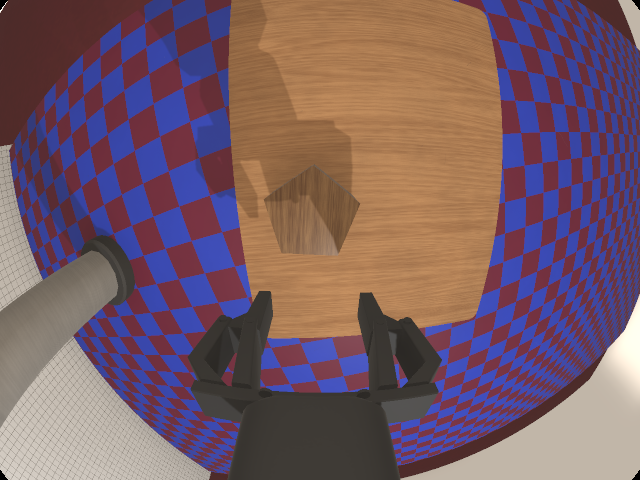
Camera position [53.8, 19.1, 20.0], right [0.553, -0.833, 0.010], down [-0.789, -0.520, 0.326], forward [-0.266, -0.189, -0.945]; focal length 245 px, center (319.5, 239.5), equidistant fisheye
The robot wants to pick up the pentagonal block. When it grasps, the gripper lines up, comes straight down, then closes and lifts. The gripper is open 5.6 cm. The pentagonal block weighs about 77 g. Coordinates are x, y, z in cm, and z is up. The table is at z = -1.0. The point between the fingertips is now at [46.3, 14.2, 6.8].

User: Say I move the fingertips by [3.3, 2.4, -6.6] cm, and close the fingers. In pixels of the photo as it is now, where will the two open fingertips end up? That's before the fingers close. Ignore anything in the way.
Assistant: [279, 217] and [346, 218]

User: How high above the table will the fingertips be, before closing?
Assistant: 1.3 cm

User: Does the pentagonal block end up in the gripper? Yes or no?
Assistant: No

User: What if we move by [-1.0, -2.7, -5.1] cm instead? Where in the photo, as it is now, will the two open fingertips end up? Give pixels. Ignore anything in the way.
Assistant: [303, 293] and [366, 293]

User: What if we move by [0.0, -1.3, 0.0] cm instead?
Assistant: [289, 313] and [373, 313]

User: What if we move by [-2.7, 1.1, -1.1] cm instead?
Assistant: [244, 313] and [320, 316]

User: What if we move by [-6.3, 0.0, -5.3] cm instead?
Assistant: [250, 317] and [308, 319]

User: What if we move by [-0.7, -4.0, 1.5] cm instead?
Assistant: [317, 351] and [400, 347]

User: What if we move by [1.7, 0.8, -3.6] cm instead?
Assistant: [281, 256] and [356, 257]

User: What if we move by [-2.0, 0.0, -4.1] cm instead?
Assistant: [268, 292] and [336, 294]
